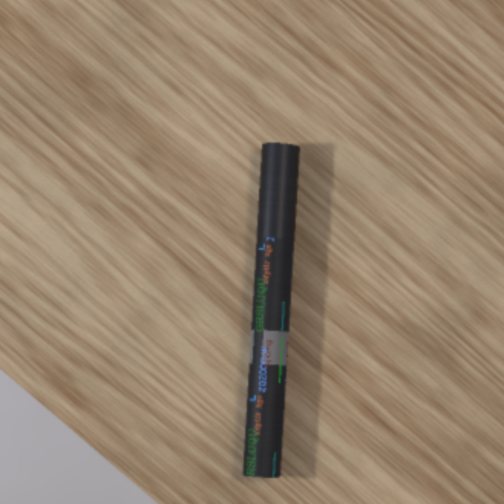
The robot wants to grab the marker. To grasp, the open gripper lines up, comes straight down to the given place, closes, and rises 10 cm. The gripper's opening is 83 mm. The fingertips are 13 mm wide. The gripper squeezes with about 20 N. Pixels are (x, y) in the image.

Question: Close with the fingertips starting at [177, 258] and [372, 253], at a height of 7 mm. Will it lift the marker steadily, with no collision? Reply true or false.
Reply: true
